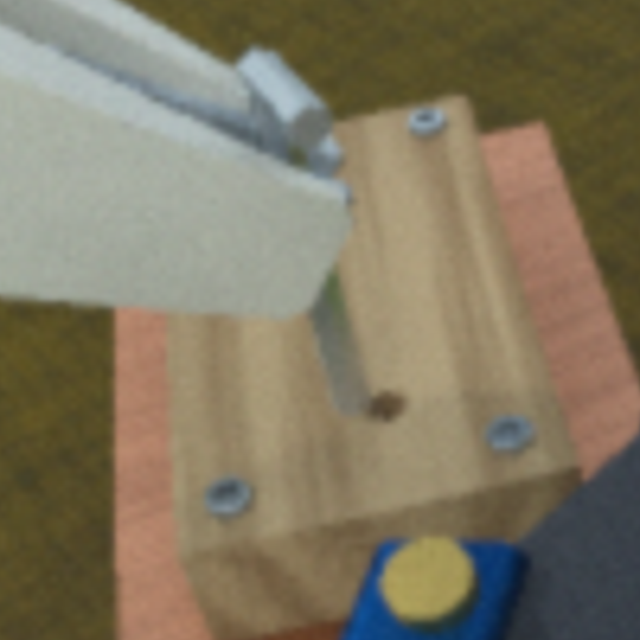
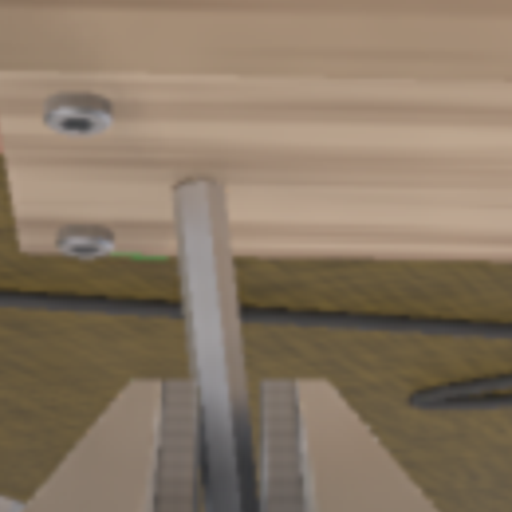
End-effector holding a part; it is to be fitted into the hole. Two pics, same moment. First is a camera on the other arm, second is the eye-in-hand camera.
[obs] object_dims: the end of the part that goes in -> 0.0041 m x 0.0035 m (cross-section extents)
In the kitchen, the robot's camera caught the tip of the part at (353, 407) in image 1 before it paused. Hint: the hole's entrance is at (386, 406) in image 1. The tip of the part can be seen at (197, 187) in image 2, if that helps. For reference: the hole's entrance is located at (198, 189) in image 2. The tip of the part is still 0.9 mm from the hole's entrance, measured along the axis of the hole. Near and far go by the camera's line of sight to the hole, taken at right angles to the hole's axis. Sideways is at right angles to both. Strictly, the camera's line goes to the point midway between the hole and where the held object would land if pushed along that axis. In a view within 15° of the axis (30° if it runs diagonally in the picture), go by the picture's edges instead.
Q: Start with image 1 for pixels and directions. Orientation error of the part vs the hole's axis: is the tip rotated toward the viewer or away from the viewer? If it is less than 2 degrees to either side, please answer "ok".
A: toward

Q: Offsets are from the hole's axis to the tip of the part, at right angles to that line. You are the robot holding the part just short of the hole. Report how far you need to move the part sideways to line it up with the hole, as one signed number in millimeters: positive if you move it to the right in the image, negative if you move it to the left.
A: +3.1 mm

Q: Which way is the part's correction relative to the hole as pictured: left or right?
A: Right

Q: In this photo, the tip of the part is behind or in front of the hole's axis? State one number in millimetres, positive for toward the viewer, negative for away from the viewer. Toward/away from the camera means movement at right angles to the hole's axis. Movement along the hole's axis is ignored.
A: 0.0

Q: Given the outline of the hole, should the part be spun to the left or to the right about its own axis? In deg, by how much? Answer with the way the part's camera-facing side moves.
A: Unclear from this view: somewhere between 28 degrees left and 8 degrees right. I'd look again from closer, or from another side.
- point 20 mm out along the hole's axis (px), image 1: (341, 242)
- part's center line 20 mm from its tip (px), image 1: (304, 230)
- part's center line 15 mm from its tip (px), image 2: (218, 382)
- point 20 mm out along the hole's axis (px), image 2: (197, 447)
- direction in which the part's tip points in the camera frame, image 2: [-0.10, -0.97, 0.23]
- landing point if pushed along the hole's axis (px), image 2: (197, 175)
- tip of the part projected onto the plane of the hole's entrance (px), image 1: (355, 414)

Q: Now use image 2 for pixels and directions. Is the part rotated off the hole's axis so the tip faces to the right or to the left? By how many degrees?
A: 6 degrees left

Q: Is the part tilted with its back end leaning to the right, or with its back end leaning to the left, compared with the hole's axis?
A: right
